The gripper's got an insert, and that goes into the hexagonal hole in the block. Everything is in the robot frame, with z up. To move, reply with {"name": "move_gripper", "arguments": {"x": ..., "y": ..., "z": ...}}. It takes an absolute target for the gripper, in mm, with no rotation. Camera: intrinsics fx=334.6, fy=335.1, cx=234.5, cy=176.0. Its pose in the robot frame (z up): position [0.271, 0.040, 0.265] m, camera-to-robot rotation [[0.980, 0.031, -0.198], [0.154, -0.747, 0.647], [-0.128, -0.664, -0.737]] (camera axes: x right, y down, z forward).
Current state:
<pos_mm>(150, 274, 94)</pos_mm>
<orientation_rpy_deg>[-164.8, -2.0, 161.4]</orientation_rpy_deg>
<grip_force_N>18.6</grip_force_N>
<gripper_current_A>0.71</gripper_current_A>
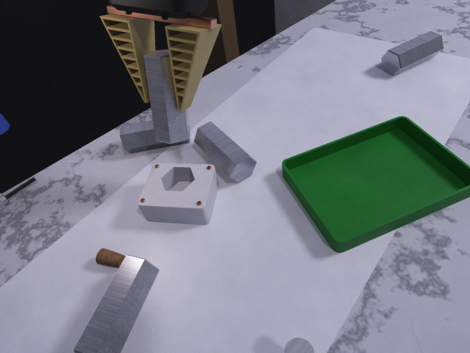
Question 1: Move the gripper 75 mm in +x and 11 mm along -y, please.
{"name": "move_gripper", "arguments": {"x": 225, "y": 263, "z": 94}}
